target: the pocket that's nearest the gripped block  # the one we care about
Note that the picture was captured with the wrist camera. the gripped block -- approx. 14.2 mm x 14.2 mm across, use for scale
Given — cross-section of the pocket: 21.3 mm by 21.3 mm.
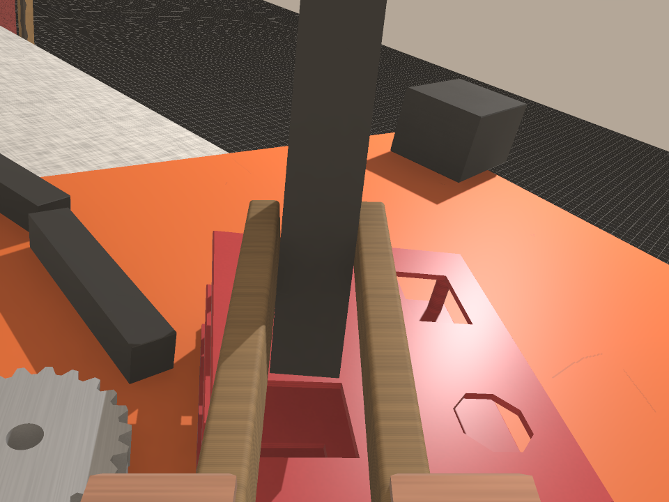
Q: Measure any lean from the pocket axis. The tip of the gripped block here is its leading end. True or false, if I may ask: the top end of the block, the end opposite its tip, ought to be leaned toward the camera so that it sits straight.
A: True
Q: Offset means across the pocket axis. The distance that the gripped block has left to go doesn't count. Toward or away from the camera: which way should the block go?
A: Toward the camera
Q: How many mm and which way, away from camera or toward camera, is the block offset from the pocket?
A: 6.5 mm away from the camera.
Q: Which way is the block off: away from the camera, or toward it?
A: away
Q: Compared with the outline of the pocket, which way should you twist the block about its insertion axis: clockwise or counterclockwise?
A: Twist it counterclockwise.
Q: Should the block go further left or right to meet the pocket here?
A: right
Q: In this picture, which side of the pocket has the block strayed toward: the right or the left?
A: It has strayed toward the left.
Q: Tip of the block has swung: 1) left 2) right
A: 2
